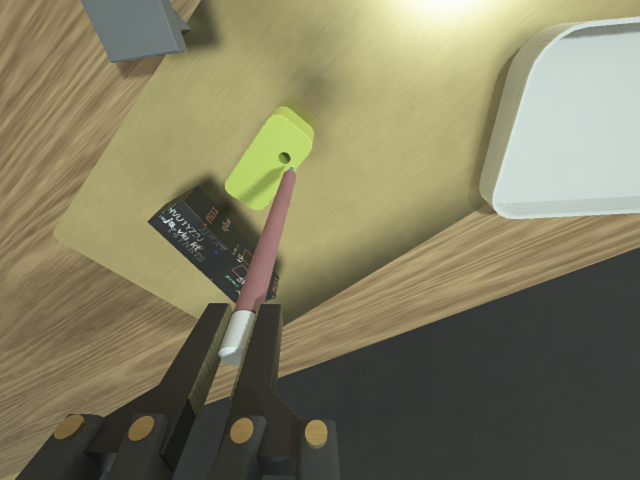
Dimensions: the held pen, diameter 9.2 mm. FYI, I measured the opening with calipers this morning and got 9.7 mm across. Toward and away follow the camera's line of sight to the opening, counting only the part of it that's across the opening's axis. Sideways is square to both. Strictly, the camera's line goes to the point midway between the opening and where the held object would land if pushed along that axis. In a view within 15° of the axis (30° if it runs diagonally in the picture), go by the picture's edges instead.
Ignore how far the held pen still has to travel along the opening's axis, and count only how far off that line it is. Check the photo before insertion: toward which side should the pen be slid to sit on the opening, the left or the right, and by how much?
The left, 7.8 mm
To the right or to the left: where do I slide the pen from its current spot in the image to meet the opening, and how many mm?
To the left, 7.8 mm
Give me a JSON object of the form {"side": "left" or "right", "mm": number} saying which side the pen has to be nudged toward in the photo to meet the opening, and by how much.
{"side": "left", "mm": 7.8}
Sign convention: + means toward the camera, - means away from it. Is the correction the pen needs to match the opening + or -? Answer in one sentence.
The correction is -.
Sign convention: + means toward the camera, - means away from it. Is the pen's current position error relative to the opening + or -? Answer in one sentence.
The error is +.
